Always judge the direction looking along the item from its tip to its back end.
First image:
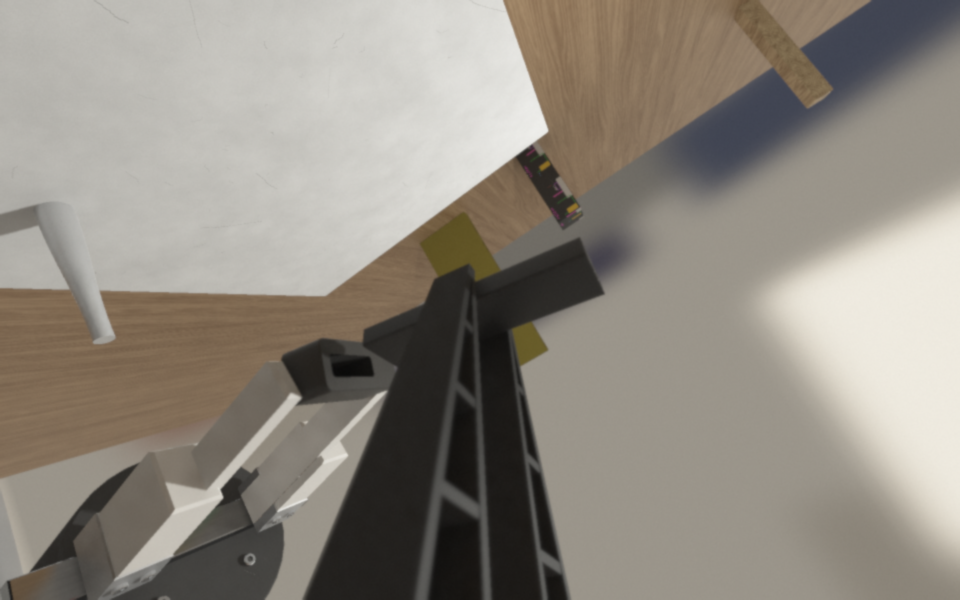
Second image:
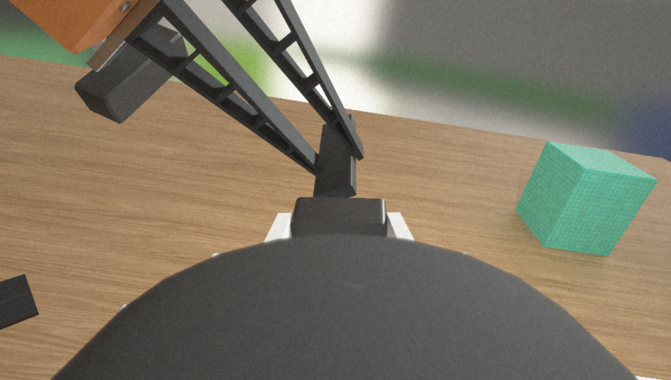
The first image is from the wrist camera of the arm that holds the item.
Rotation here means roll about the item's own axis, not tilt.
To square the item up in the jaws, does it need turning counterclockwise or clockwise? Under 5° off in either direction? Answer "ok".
counterclockwise
